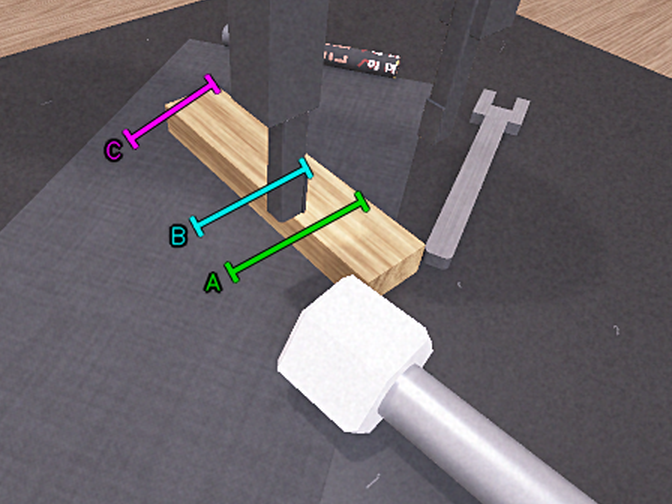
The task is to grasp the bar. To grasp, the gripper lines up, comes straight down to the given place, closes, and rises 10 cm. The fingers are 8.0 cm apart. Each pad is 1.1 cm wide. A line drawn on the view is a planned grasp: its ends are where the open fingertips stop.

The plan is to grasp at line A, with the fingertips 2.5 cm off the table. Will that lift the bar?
No.
